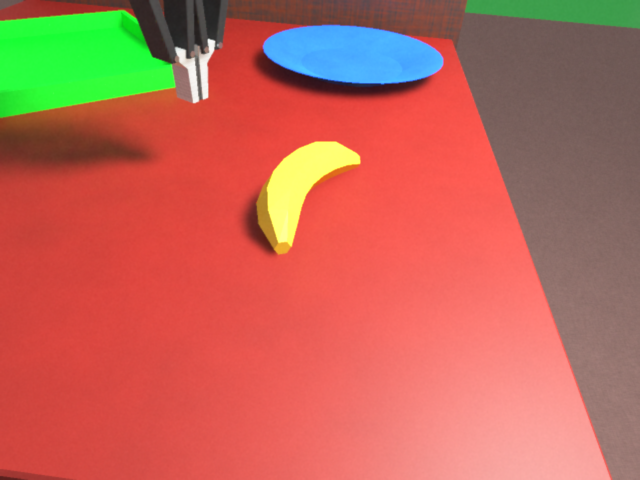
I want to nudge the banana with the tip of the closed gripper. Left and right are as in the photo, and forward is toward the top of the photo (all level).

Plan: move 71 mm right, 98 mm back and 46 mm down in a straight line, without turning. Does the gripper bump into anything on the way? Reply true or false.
true
